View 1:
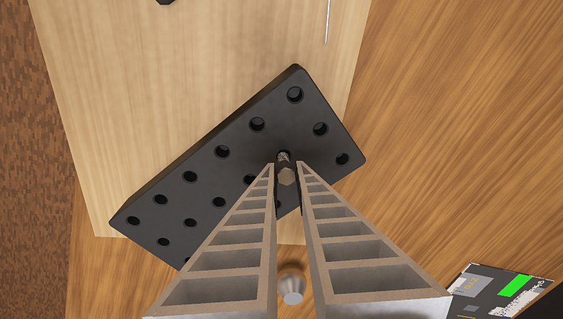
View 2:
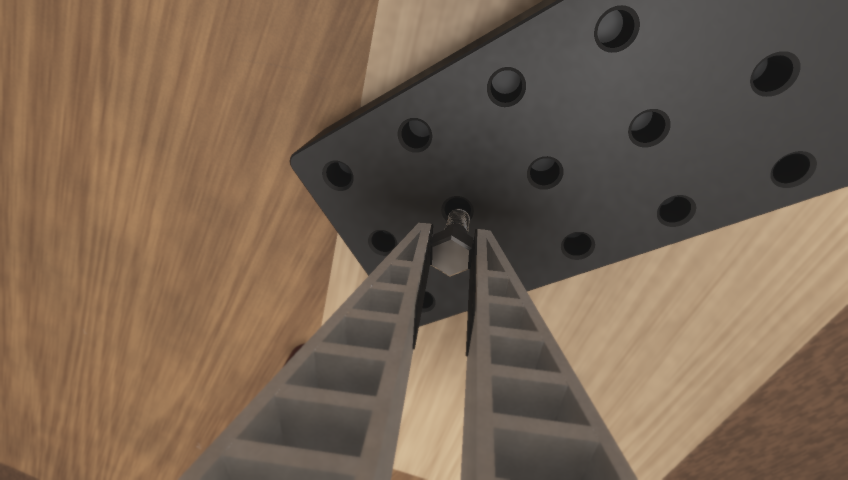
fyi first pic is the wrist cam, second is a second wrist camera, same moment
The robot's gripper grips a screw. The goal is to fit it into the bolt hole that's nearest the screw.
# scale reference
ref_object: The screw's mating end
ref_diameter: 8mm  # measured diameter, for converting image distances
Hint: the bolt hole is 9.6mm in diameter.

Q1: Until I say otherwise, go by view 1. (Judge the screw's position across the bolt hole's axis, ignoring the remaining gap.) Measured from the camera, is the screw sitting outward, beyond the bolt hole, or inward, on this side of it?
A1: Inward
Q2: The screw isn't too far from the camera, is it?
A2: No, it isn't.
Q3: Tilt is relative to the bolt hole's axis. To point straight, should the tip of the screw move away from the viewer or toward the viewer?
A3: away
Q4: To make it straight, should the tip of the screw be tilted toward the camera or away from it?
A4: The tip should be tilted 2° away from the camera.
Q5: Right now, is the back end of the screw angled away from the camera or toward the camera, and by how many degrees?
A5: Away from the camera, 2 degrees
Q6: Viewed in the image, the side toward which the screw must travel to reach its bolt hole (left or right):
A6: Right
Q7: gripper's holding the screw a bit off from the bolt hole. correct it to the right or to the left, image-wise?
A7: to the right
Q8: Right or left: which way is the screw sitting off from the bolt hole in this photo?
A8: left
